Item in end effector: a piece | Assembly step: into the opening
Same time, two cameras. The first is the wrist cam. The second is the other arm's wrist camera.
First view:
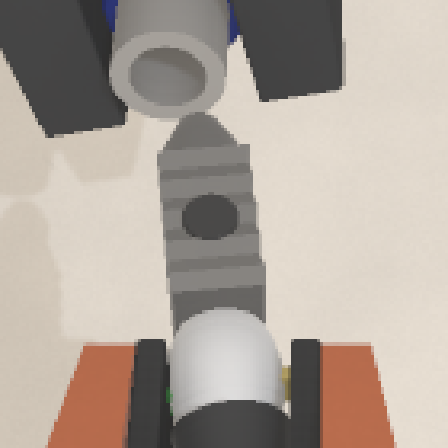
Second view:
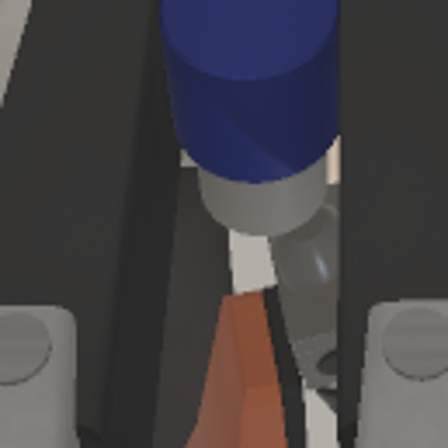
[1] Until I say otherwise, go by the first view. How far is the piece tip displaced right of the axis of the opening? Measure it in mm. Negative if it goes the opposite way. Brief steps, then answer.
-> Tip at (197, 126), opening at (167, 77)
Gap along the axis ≈ 7.3 mm
Pushed straight in, it lands at (201, 75)
Its miss has a component of 33.5 px right
Scale that way ≈ 10.29 px/mm
Offset = 33.5 / 10.29 = 3.3 mm
Answer: 3.3

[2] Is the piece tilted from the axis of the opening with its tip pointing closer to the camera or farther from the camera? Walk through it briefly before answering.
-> If it were straight, the piece would be seen about 43° from end-on
It's seen about 49° from end-on
Its tail end leans 49 - 43 = 6° farther from the camera, so its tip points closer to the camera
Answer: closer

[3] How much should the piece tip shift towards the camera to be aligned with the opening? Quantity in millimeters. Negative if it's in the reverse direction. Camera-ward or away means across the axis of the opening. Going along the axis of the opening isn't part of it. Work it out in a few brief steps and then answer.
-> The first view: tip at (197, 126), opening at (167, 77)
The second view: tip at (303, 221), opening at (264, 180)
Let g be the gap along the axis, d the offset away from the first view's camera, and s the offset to the right in the first view
s ≈ 3.3 mm
In the first view it looks 4.3 mm out along the axis: 0.66 g + 0.75 d - 0.01 s = 4.3
In the second view it looks 4.0 mm out along the axis: 0.56 g - 0.81 d - 0.18 s = 4.0
Solving: g = 7.3 mm, d = -0.6 mm
Answer: -0.6

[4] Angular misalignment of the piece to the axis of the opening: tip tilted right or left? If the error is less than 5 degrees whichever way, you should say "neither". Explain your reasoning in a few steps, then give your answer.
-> Tip at (197, 126)
30 mm back along its center line: (227, 395)
If it were straight, that would be at (180, 372)
The difference has a component of 49.6 px right
At about 12.0 px/mm, that's 49.6 / 12.0 = 4.1 mm
Its tail end leans asin(4.1 / 30) = 8° that way, so its tip points left
Answer: left
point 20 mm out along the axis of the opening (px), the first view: (154, 223)
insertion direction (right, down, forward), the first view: [0.00, -0.74, 0.67]
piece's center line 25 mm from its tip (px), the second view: (333, 322)
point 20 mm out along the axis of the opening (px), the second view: (273, 298)
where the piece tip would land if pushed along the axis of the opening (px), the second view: (301, 175)
